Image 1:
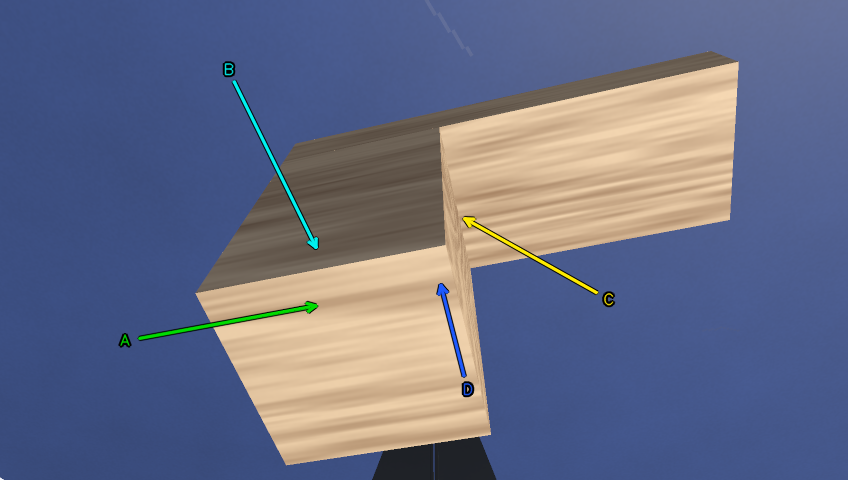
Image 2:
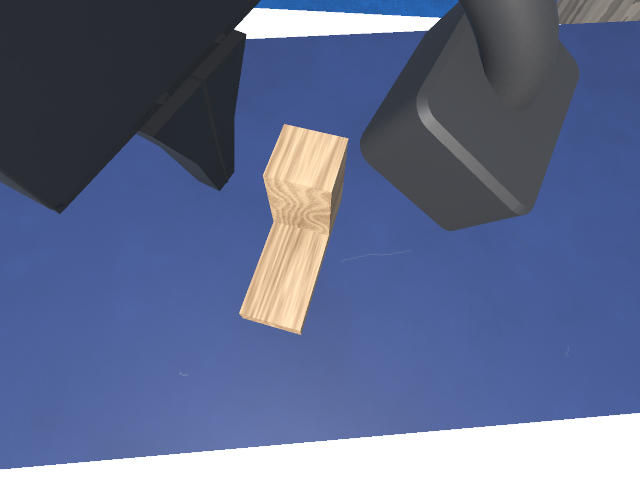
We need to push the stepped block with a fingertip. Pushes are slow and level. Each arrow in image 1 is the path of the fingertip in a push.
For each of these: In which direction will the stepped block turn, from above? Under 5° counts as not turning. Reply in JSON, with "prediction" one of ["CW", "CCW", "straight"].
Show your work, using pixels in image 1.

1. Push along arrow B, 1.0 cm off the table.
Center of mass: [432, 234]
Path: [234, 81] to [316, 247]
Looking along the push, its line passes 2.5 cm right of the center of mass.
Pushing on the right turns it counterclockwise.
Answer: {"prediction": "CCW"}
